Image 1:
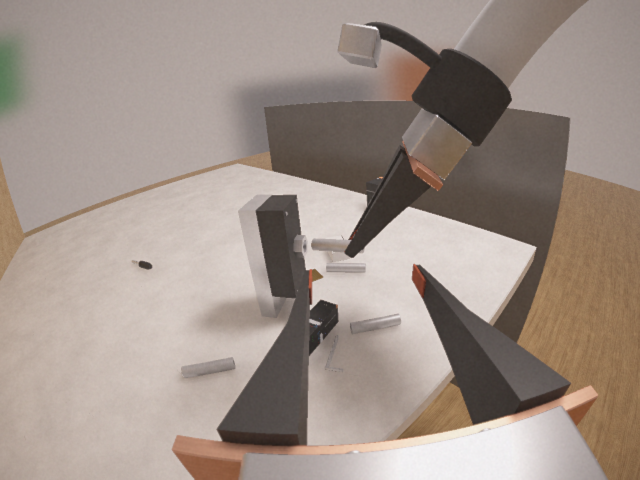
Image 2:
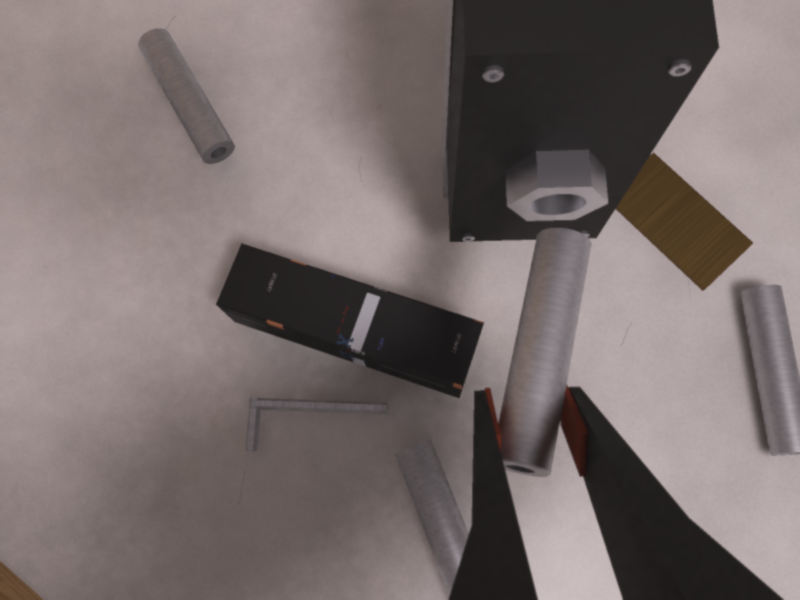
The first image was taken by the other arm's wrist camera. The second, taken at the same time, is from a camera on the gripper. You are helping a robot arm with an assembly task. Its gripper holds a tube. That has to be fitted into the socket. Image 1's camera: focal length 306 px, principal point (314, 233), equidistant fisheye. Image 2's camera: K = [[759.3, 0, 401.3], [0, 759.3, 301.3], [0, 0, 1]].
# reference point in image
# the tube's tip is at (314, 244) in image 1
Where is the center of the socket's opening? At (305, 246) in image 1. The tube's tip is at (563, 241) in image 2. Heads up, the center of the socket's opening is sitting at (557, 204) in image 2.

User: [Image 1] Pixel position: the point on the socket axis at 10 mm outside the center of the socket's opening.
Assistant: (314, 246)
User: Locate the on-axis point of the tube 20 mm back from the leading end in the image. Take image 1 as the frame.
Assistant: (331, 245)
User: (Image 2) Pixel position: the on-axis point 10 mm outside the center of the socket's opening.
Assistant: (560, 243)
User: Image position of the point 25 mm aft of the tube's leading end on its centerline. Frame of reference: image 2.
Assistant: (545, 338)
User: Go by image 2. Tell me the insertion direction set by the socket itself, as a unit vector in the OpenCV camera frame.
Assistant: [-0.02, -0.97, 0.25]
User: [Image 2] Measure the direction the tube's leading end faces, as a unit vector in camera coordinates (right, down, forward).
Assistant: [0.24, -0.91, 0.34]
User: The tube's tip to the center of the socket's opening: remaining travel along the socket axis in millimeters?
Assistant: 10.3 mm
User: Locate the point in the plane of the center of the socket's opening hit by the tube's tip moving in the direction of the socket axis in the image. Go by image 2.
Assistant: (560, 200)
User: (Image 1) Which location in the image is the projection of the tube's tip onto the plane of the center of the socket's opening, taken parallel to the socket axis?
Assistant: (304, 244)
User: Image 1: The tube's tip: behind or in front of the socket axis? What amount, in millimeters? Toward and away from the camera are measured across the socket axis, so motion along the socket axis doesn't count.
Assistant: in front, 1.0 mm
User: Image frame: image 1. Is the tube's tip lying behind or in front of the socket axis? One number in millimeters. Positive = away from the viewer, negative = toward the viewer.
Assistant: -1.0
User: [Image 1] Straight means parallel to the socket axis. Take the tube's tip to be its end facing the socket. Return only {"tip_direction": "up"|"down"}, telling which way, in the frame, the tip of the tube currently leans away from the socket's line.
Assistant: {"tip_direction": "up"}
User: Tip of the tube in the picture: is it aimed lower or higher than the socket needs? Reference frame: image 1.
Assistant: higher
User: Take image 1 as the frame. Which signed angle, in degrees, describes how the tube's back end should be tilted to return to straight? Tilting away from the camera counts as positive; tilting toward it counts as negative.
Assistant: +15.9°
